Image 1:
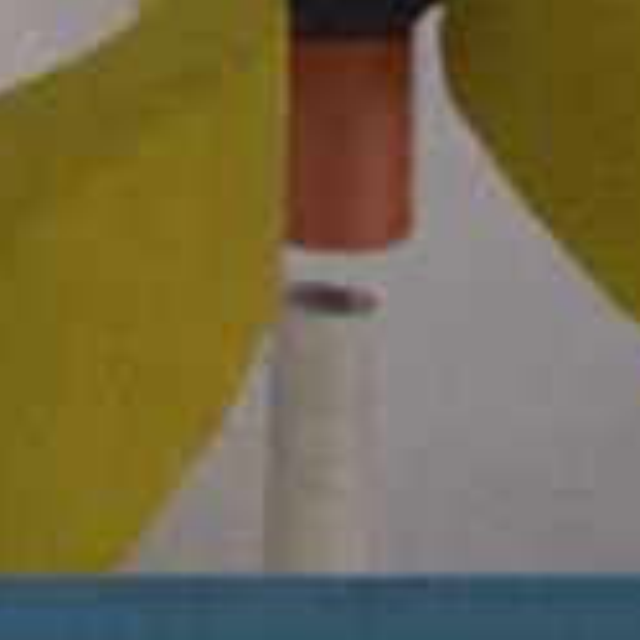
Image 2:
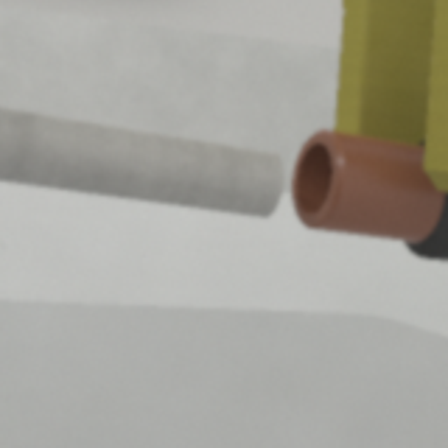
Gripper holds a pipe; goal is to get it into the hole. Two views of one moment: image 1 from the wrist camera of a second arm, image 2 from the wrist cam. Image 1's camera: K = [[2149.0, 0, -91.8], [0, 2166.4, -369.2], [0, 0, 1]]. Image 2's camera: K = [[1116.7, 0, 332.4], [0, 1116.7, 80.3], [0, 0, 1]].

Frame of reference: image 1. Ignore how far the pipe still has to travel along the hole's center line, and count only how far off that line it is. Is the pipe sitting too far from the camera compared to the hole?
Yes
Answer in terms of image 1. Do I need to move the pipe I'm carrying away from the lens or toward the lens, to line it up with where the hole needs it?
I need to move it toward the lens.
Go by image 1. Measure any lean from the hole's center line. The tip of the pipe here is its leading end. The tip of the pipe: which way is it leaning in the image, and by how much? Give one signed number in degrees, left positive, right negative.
-2°
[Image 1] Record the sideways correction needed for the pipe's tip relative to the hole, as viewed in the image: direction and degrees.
Left, 2°
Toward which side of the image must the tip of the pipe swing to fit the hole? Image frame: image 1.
Left
